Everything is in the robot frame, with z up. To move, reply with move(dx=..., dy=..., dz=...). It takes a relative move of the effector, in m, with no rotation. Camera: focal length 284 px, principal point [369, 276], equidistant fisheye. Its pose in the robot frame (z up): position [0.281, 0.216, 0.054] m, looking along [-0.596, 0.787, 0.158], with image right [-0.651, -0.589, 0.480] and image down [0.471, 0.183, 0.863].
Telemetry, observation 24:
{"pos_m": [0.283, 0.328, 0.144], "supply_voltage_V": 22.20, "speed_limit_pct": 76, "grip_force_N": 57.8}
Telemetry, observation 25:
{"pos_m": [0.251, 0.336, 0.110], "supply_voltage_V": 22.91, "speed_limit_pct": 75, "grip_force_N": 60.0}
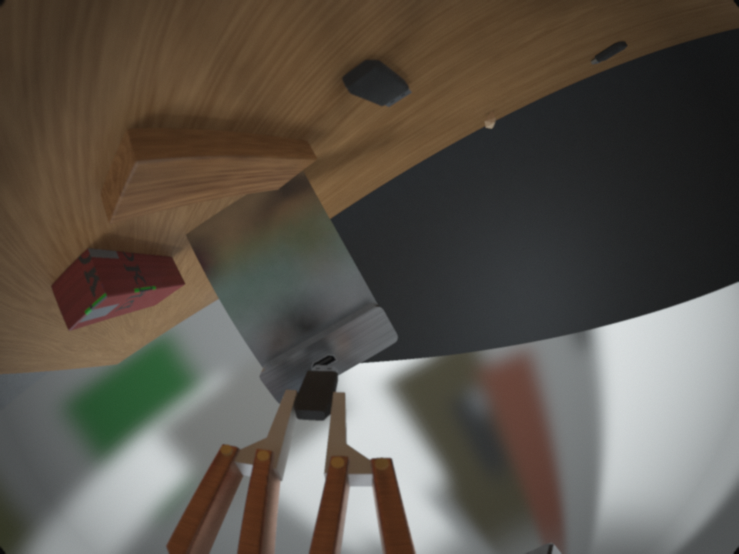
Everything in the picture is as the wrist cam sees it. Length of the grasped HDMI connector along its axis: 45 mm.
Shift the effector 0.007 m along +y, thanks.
move(dx=0.000, dy=0.007, dz=0.000)
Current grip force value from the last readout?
60.0 N
